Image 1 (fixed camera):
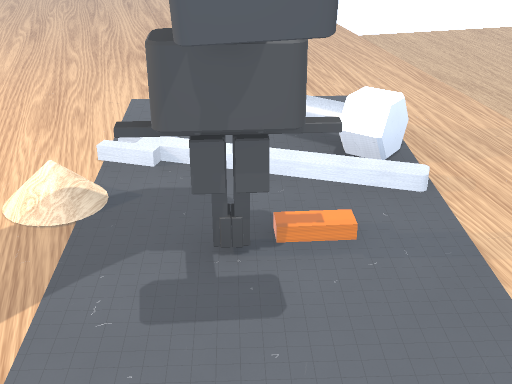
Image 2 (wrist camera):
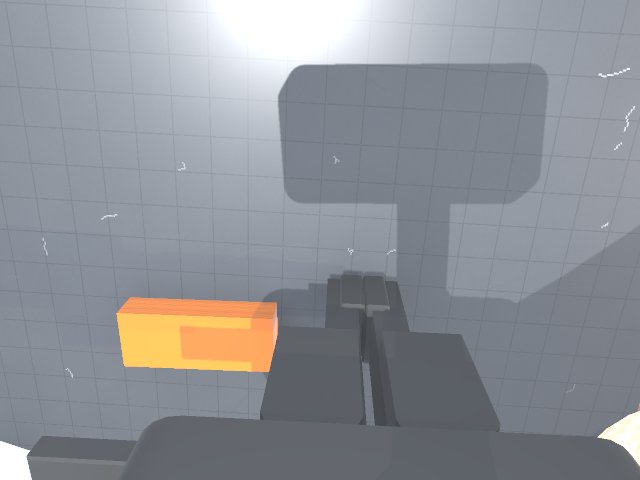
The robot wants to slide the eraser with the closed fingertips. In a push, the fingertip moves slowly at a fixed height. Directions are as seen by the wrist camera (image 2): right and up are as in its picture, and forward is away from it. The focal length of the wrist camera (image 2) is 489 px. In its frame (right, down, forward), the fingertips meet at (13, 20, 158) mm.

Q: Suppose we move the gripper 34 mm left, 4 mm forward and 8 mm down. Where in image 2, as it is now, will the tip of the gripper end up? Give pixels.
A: (256, 323)

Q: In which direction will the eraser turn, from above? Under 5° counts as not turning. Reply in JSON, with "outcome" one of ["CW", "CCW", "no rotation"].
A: {"outcome": "no rotation"}
